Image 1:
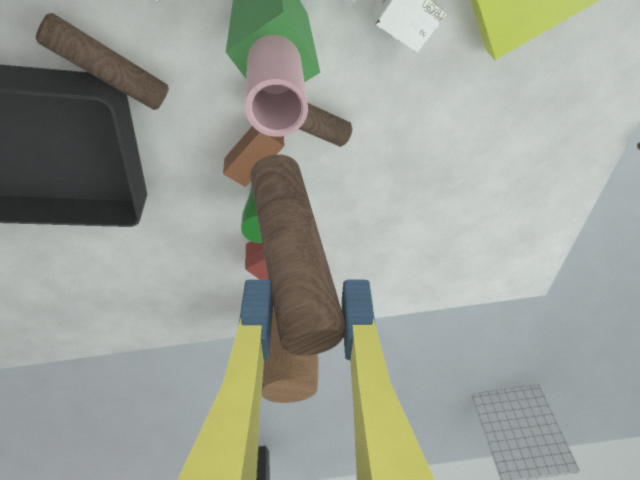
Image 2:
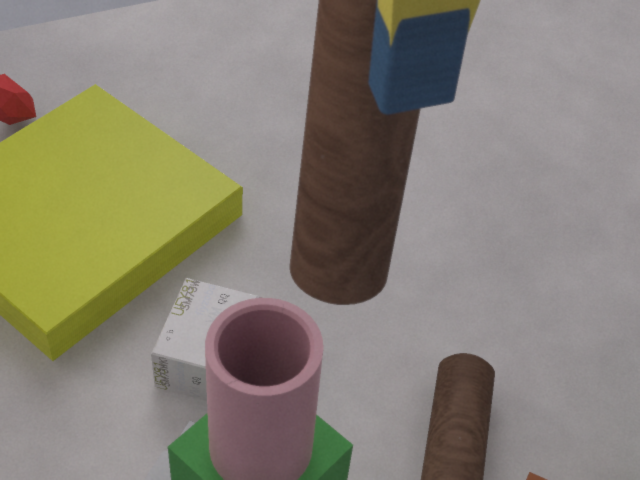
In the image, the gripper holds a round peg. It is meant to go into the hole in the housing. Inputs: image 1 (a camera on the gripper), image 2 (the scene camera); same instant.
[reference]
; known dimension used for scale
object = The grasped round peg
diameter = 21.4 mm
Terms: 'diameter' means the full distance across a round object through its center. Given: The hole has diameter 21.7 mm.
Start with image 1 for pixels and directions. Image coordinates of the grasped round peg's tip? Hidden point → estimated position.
[274, 171]

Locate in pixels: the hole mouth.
[276, 109]

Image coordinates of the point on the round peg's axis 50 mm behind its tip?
[296, 264]

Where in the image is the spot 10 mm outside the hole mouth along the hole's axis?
[277, 121]

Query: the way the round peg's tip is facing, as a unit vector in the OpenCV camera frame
[-0.22, -0.77, 0.60]

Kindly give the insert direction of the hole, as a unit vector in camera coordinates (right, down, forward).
[-0.10, -0.73, 0.68]

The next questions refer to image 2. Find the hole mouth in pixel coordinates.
[264, 344]

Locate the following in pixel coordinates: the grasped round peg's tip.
[337, 276]

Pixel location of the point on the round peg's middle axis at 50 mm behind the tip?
[367, 81]

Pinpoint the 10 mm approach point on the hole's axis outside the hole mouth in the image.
[265, 319]

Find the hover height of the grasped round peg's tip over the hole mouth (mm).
24.0 mm

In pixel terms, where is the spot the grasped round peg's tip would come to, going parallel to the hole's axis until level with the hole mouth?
[330, 340]

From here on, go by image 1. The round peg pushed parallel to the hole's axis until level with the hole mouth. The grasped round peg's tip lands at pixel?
[273, 139]

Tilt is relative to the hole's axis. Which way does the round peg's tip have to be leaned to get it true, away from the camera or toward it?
Away

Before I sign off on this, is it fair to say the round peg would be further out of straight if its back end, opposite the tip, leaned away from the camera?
Yes

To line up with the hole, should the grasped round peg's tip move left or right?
right

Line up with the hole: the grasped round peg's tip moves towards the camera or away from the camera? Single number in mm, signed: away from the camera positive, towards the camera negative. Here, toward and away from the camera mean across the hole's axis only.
-15.4

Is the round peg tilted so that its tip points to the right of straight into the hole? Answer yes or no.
no

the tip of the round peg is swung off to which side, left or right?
left
